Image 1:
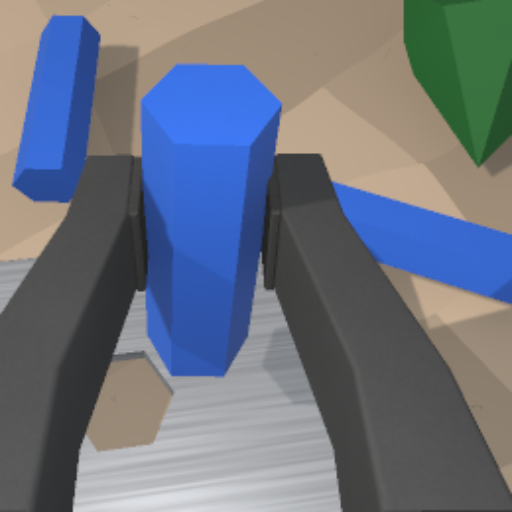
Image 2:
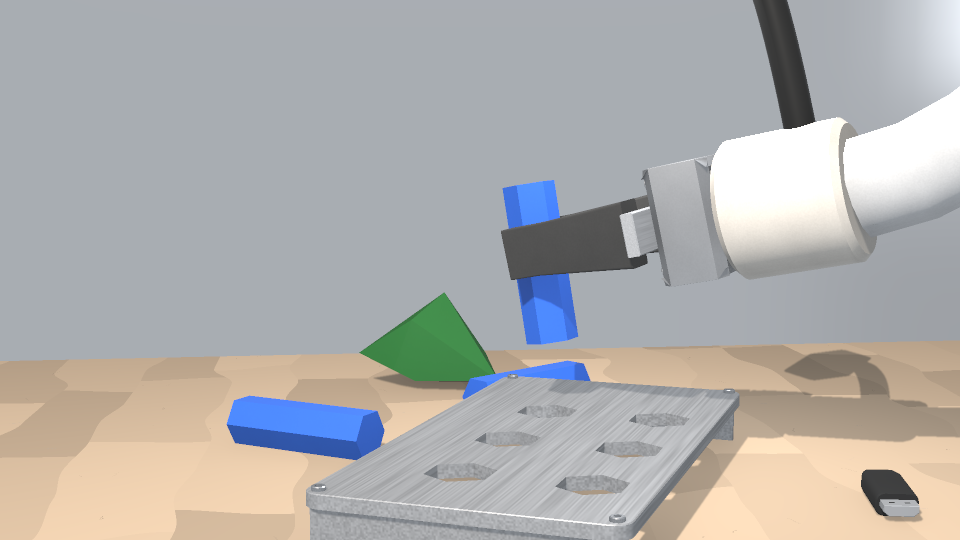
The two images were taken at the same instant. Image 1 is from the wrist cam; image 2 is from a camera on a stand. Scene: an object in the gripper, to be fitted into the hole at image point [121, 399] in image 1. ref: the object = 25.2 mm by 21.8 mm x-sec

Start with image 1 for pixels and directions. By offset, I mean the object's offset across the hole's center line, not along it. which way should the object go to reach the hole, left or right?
left

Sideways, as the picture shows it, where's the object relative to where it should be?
Too far right

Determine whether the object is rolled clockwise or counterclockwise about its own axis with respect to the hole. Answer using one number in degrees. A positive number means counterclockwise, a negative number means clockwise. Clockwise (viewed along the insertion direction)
-8

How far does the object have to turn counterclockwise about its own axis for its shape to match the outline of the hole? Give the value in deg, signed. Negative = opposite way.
8

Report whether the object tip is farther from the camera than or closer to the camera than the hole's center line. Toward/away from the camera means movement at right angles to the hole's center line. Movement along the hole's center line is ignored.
farther

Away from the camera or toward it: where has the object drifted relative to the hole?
Away from it

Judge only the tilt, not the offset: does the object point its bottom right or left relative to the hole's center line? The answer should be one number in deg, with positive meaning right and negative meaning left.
-1

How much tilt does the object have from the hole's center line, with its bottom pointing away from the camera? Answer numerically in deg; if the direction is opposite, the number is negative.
-10

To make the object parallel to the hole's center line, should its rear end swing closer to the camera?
yes
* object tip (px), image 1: [197, 335]
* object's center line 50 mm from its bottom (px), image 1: [205, 201]
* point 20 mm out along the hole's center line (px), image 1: [117, 374]
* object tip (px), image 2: [552, 340]
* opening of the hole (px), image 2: [547, 411]
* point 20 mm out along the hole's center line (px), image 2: [547, 369]
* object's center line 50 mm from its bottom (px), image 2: [536, 238]
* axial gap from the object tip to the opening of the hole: 30.0 mm
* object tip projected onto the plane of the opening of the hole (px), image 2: [552, 401]
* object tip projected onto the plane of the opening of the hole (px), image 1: [194, 375]
